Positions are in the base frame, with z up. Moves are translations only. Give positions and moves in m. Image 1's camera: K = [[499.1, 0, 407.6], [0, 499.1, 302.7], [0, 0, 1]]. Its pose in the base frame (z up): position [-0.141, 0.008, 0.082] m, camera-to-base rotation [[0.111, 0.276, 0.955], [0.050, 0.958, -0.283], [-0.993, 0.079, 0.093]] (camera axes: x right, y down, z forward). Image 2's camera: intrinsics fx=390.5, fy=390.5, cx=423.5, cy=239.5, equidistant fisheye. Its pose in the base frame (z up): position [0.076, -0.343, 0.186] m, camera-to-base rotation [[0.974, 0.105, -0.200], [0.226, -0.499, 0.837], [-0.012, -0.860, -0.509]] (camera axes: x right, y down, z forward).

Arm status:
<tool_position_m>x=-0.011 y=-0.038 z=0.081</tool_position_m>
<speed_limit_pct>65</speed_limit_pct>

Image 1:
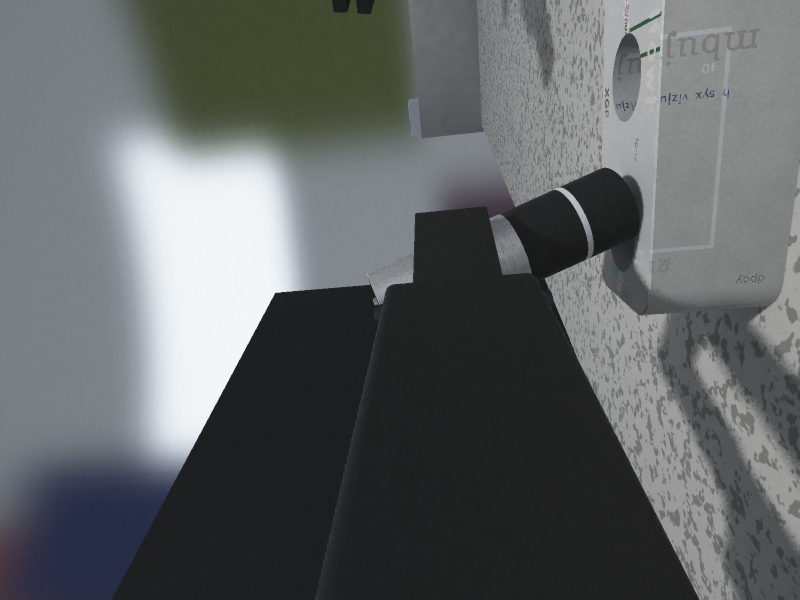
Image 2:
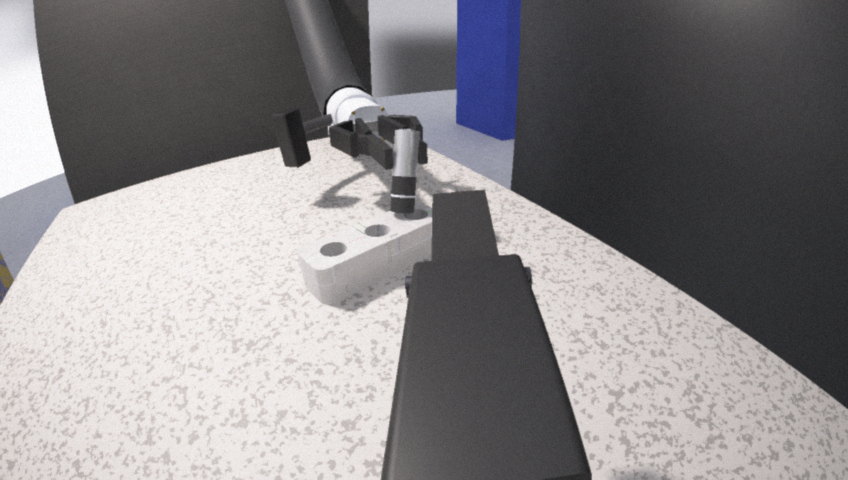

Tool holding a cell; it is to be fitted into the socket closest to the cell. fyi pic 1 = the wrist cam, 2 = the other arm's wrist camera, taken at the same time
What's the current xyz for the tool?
x=-0.011 y=-0.038 z=0.081

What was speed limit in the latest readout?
65%
